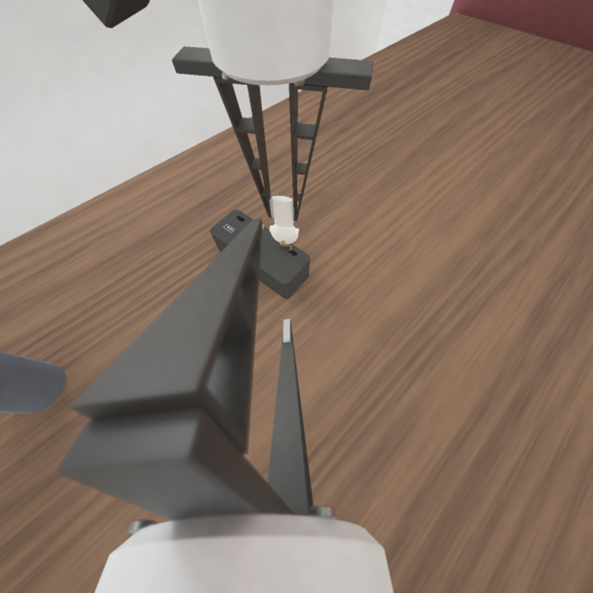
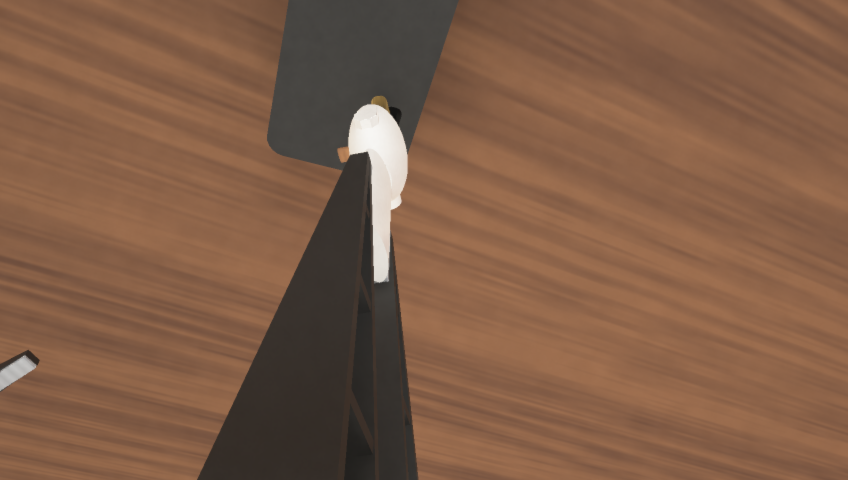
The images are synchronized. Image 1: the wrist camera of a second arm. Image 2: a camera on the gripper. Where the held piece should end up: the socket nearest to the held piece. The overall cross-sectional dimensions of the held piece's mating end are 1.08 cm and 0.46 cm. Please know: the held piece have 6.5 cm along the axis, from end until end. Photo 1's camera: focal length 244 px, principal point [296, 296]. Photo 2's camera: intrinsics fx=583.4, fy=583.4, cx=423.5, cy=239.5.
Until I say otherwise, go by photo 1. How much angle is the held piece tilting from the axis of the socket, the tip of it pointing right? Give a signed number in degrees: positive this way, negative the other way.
0

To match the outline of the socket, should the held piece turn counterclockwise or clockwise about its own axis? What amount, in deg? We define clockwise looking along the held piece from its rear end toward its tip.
Clockwise, 28°

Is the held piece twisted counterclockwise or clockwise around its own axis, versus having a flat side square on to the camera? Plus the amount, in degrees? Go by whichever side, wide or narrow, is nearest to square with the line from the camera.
Can't tell exactly from this view: somewhere between 37° clockwise and 9° clockwise. I'd look again from closer, or from another side.

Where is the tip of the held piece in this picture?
[285, 249]

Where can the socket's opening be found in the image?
[292, 252]

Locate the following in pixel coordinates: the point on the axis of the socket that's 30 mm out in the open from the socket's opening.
[291, 232]

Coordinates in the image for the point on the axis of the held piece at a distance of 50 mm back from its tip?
[283, 213]

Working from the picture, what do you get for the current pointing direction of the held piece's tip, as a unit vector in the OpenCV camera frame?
[0.01, 0.45, 0.89]

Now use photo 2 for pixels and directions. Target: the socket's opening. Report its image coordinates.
[389, 124]

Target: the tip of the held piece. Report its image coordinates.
[382, 112]

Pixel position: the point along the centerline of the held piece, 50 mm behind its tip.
[374, 209]

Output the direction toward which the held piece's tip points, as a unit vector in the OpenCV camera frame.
[-0.02, -0.62, 0.78]

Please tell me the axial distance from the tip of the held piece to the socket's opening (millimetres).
4 mm

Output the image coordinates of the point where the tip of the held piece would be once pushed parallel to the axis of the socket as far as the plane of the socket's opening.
[382, 105]

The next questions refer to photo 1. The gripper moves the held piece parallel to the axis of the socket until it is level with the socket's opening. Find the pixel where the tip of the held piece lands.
[286, 251]
